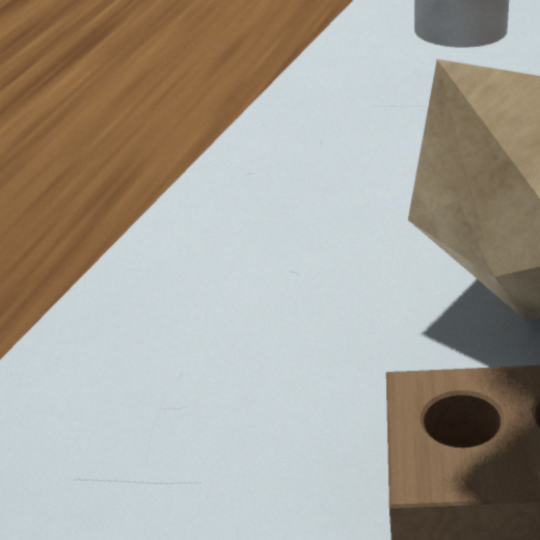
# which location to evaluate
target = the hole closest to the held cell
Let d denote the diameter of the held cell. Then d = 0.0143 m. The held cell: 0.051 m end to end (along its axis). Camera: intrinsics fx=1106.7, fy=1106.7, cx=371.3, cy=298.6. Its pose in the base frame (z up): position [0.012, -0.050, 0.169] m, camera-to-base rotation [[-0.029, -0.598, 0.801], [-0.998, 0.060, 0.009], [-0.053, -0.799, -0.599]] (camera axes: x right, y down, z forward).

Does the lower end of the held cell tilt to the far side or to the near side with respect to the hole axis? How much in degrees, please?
3 degrees to the near side
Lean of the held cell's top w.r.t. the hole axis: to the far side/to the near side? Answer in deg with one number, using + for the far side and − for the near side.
+3
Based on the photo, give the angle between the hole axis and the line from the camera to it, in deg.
47
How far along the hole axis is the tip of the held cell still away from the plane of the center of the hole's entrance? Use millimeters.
80.7 mm
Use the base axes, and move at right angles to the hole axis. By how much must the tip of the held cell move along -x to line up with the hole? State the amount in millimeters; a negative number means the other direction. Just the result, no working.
+0.1
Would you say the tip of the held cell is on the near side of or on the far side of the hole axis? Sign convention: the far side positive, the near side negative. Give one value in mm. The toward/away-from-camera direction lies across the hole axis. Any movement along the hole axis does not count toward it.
+0.1
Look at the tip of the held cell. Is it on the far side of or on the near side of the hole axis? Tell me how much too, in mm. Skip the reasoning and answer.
0.1 mm to the far side
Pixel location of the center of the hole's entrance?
(462, 418)
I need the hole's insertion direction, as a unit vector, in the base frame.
[0.00, 0.00, -1.00]
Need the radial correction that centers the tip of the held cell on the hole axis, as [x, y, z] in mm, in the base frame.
[-0.1, 0.1, 0.0]
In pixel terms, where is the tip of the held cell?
(460, 32)
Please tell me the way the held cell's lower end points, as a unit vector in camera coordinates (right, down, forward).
[0.01, 0.83, 0.55]
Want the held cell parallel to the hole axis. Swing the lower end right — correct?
Yes
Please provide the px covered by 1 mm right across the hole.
5.1
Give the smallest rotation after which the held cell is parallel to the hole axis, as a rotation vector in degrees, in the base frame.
[-3, -3, 0]
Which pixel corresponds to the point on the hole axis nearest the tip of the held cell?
(459, 32)
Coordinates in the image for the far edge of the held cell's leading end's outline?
(460, 16)
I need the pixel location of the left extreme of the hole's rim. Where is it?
(423, 418)
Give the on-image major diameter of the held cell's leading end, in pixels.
93
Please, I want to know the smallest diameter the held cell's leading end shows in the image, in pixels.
33
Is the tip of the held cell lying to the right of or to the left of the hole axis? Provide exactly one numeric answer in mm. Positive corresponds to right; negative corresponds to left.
+0.1
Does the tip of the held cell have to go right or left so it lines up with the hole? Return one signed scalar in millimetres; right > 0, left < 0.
-0.1
